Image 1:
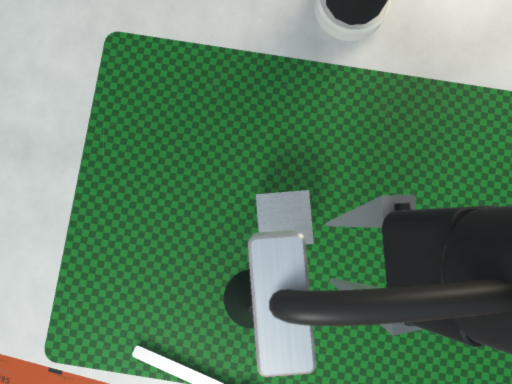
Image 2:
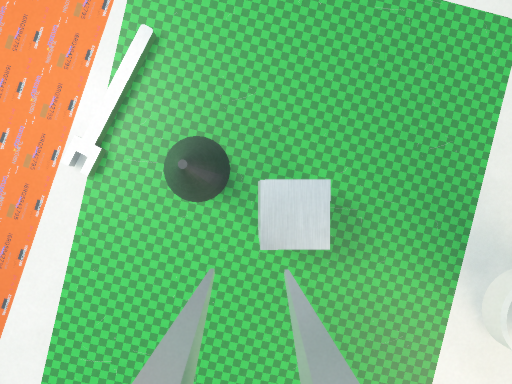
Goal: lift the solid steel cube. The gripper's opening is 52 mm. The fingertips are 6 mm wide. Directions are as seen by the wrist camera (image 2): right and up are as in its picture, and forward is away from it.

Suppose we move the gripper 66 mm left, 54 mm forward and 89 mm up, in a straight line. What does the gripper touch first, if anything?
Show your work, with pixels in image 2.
Path of the gripper's tip: [249, 271] to [184, 162]
Height above the table: 65 mm to 8 mm
After 21 mm, a finger hits the solid steel cube at [268, 249].
Answer: The solid steel cube

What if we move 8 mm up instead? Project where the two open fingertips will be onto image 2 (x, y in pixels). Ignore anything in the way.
[214, 260] and [284, 261]

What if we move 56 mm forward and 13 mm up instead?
[225, 237] and [277, 237]

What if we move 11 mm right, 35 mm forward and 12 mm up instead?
[233, 243] and [291, 243]
